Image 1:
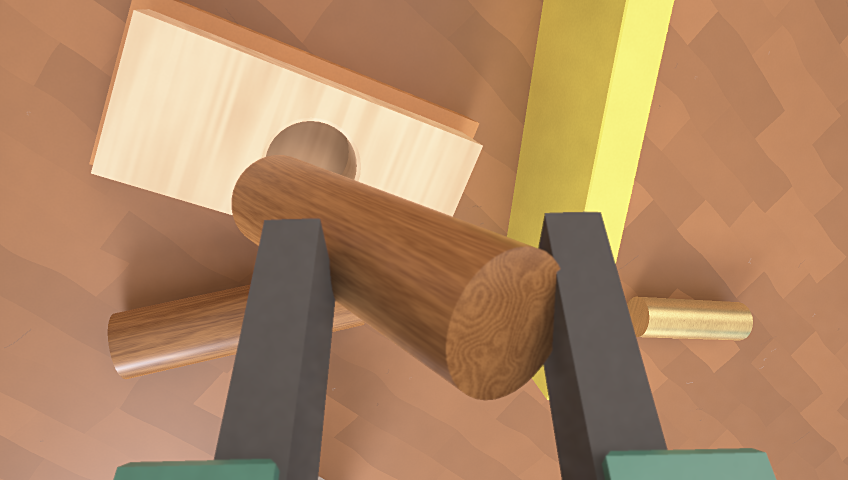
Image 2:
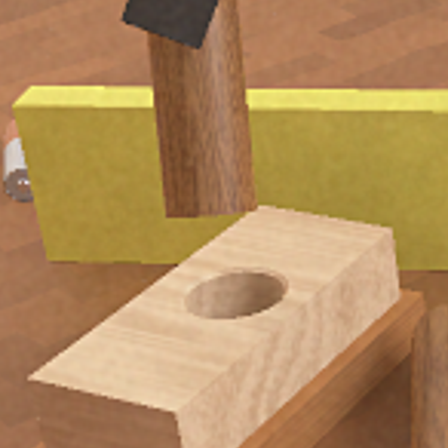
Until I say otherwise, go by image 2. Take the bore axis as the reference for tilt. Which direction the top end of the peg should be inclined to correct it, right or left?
It should be inclined to the left.
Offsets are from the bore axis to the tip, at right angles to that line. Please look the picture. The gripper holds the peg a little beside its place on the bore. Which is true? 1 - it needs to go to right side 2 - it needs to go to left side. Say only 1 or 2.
1
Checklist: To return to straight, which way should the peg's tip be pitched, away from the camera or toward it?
The tip should be pitched 21.7° away from the camera.
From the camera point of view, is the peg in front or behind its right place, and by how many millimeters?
In front, 11.1 mm
